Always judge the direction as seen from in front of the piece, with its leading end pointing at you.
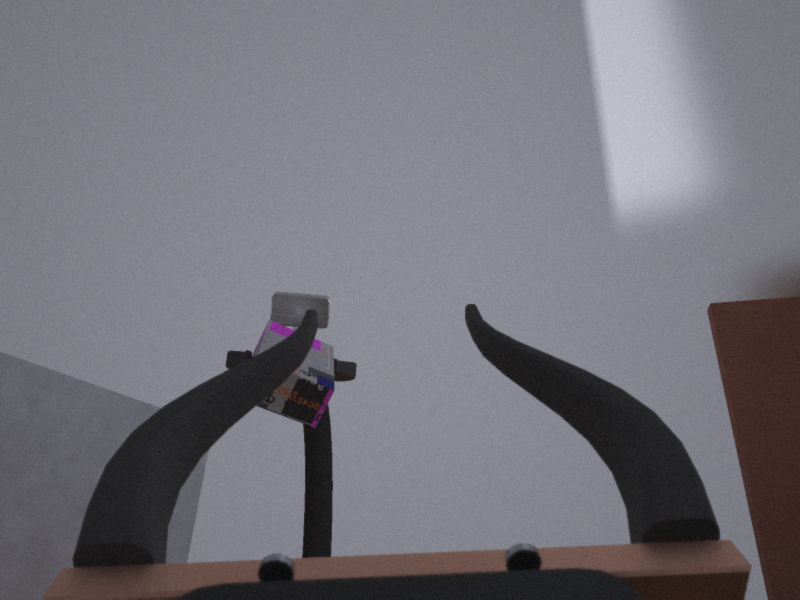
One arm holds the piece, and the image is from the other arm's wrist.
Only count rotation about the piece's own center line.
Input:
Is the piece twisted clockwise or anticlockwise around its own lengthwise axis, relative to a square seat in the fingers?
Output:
clockwise

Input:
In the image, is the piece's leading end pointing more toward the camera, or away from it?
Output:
toward

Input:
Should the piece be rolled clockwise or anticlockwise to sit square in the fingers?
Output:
anticlockwise
